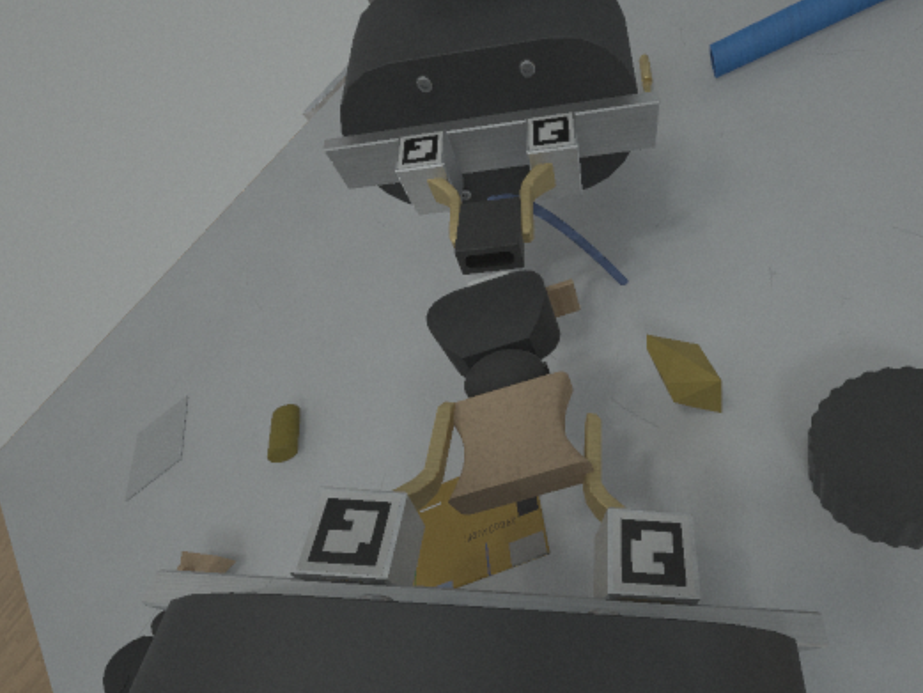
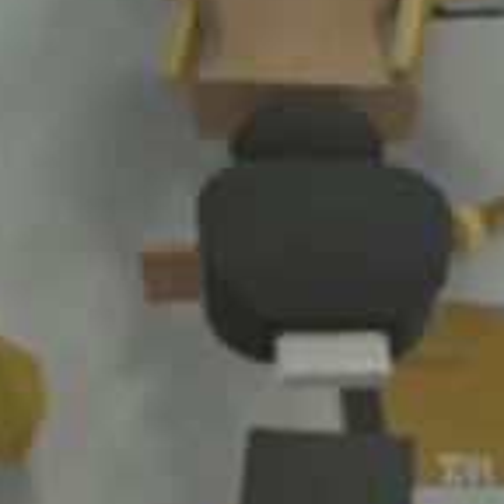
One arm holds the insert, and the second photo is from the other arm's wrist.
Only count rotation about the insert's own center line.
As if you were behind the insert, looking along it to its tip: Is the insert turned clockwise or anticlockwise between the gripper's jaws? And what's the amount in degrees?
anticlockwise, 17°
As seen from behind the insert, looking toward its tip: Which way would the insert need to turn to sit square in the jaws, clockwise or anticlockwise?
clockwise
